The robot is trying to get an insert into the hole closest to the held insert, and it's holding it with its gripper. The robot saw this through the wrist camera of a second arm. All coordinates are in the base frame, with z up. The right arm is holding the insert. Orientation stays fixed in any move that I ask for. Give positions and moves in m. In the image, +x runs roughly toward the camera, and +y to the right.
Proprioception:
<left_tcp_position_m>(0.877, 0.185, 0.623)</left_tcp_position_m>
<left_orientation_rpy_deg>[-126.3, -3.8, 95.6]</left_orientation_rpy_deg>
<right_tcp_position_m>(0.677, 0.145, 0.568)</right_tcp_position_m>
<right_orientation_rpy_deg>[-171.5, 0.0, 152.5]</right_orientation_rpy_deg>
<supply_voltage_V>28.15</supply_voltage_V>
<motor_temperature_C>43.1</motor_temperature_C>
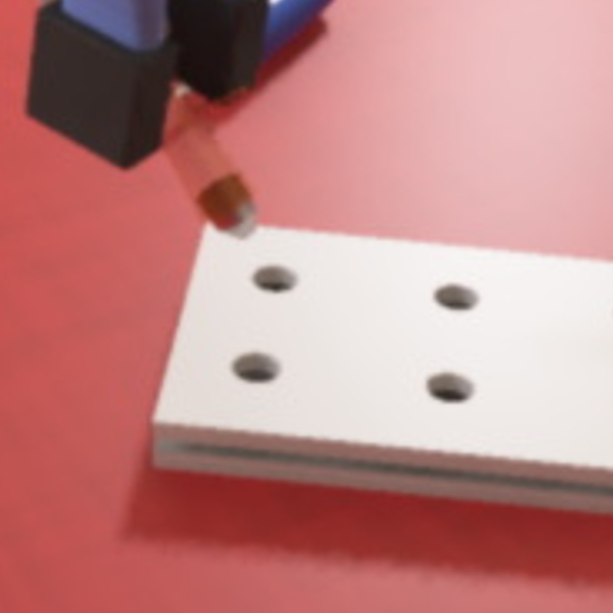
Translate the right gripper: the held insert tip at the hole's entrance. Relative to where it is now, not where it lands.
(0.002, 0.002, -0.021)
